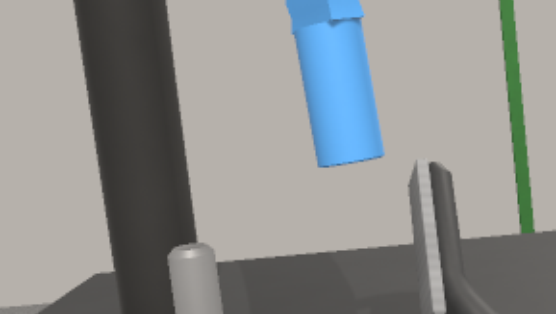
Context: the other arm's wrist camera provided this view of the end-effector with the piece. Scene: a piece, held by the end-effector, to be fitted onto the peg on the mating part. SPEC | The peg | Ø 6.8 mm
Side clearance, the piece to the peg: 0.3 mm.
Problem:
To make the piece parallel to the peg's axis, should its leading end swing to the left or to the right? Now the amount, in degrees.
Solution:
3° left
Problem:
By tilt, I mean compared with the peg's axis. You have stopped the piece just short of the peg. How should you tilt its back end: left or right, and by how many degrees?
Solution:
Right, 3°
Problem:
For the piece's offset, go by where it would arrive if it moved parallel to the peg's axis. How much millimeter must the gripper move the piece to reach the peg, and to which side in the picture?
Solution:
26.6 mm to the left
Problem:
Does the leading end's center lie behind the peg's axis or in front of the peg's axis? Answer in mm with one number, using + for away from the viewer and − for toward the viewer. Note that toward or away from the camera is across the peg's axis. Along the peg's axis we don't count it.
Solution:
21.8
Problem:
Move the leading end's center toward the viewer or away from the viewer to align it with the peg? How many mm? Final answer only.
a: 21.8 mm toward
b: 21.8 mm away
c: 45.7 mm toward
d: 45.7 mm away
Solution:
a
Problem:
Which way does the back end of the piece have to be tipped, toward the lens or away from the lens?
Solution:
Toward the lens
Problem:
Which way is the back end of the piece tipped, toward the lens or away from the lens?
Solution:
Away from the lens
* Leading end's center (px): [351, 162]
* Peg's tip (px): [190, 246]
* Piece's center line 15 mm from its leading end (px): [335, 73]
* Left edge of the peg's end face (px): [173, 249]
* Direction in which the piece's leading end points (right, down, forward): [0.18, 0.98, 0.05]
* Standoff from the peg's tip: 7.0 mm
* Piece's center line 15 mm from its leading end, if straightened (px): [341, 72]
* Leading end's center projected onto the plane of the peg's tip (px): [356, 202]
